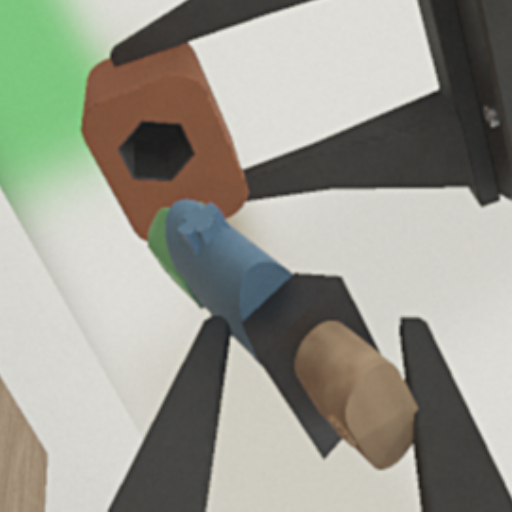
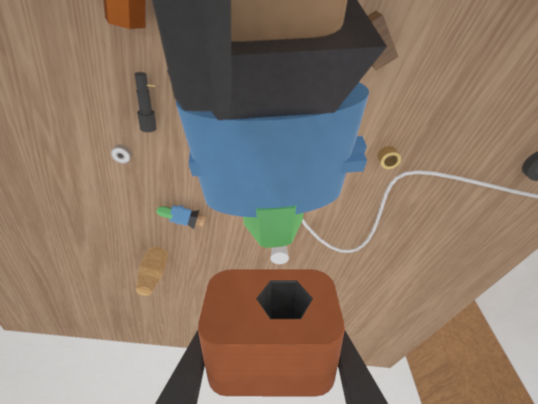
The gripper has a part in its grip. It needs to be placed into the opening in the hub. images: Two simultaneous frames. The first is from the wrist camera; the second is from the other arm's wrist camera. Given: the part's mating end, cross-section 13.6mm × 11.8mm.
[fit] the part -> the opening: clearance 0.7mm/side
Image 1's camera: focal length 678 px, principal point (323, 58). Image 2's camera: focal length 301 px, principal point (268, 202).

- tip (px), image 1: (168, 223)
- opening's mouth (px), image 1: (156, 151)
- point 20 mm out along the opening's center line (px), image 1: (161, 204)
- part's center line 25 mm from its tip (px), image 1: (237, 285)
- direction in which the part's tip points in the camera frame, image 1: [-0.61, -0.20, 0.77]
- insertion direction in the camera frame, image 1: [-0.26, -0.36, 0.89]
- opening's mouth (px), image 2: (284, 298)
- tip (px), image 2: (273, 235)
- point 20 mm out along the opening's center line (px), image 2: (286, 242)
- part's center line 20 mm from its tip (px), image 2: (273, 183)
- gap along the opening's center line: 21.9 mm
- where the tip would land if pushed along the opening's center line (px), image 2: (273, 298)
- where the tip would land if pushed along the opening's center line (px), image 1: (162, 163)
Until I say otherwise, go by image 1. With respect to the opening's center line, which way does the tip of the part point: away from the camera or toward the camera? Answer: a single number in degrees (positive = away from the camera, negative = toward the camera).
7
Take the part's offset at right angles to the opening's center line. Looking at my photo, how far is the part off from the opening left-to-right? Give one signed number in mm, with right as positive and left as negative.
+0.8 mm
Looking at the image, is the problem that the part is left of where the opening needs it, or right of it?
It's right of it.
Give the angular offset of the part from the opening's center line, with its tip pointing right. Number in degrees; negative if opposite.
-22
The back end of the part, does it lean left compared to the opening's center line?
no
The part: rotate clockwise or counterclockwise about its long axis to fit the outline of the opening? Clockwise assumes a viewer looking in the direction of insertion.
clockwise
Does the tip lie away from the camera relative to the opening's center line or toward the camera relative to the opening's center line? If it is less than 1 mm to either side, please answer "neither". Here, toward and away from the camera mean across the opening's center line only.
away
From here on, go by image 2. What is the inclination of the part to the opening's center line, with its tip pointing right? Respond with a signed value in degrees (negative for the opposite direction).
0
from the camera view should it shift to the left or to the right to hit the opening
to the right
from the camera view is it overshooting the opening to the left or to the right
to the left
